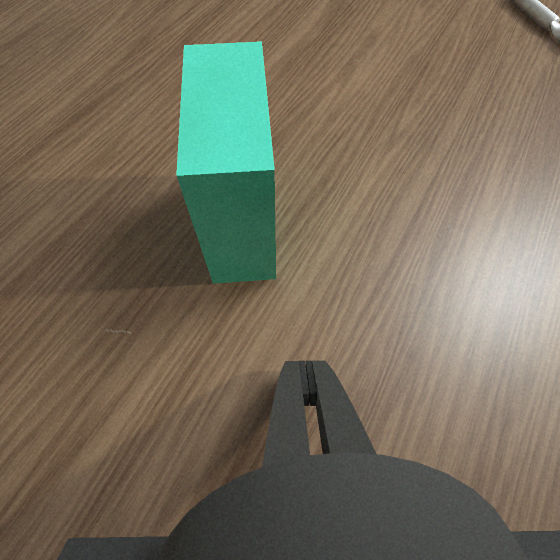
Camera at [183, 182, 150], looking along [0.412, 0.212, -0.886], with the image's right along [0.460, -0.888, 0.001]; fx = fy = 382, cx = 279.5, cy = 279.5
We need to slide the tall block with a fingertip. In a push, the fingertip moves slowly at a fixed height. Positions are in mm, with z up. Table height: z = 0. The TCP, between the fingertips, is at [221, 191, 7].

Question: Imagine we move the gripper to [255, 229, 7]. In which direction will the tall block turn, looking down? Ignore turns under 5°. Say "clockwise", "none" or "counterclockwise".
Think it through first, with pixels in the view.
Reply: The push goes from [304, 366] to [259, 256].
In the view, it goes mostly up.
The center of mass is at [235, 174]. Projected to the push's height, it's at [240, 214].
The push's line passes through the center of mass.
Pushing up, through the center of mass, slides it with almost no turn.
Answer: none
